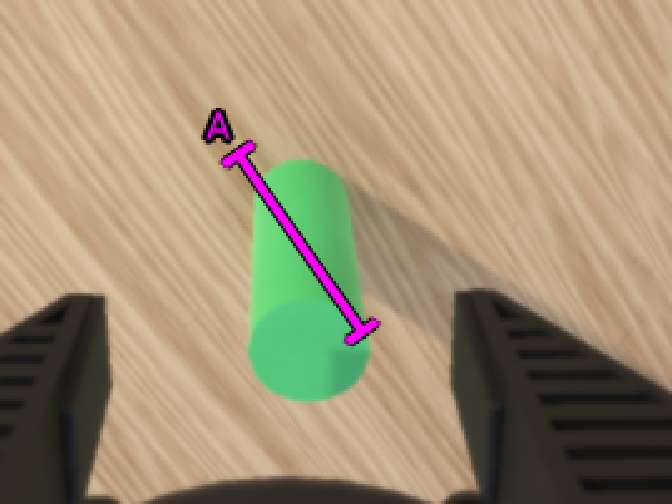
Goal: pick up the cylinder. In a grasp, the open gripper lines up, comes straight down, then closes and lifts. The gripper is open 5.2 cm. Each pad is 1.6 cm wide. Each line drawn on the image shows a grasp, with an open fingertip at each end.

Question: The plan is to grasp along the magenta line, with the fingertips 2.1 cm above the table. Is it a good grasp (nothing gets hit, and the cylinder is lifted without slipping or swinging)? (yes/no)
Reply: yes
